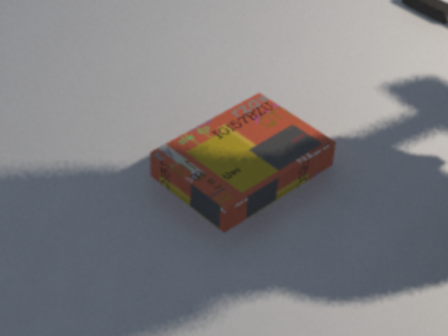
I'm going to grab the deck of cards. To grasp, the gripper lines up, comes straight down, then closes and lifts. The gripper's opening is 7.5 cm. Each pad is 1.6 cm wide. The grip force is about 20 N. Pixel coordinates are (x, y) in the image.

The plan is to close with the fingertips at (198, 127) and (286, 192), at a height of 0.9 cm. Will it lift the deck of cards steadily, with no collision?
Yes
